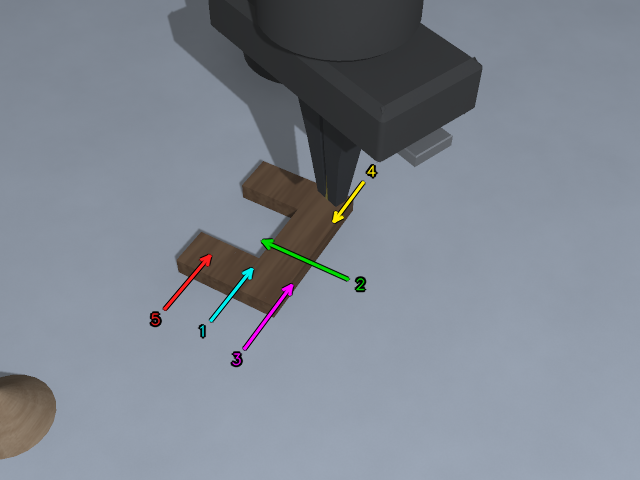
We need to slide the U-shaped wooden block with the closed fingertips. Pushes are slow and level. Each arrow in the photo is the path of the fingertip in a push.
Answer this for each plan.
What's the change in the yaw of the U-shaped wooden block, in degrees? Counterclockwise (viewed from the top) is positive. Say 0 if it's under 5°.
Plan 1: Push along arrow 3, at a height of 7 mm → 11
